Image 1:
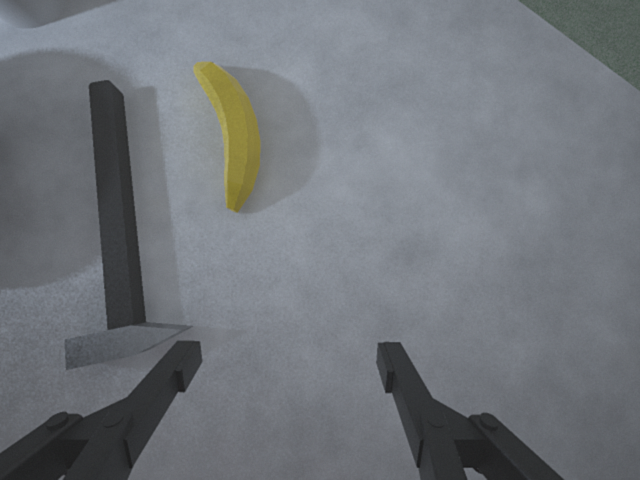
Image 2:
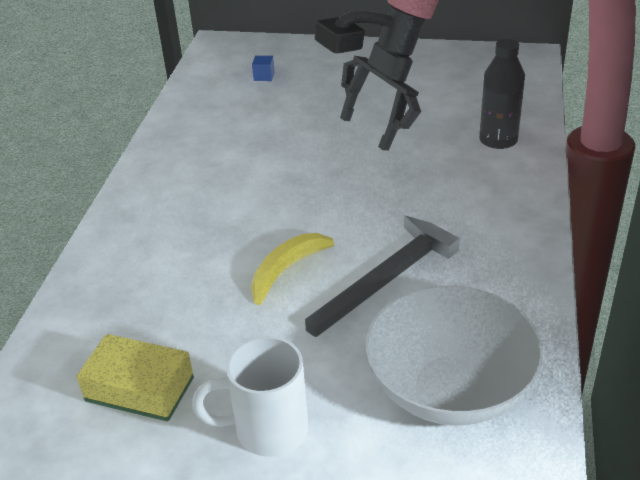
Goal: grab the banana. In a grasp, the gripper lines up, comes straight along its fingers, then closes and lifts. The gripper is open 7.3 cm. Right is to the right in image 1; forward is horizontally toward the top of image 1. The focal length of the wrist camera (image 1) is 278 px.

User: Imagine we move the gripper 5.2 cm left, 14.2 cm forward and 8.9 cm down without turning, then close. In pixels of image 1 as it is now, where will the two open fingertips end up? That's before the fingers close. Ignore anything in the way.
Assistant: (193, 143) and (283, 145)

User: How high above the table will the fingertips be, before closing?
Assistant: 0.9 cm

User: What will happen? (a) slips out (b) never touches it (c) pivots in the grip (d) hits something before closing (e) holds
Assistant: e
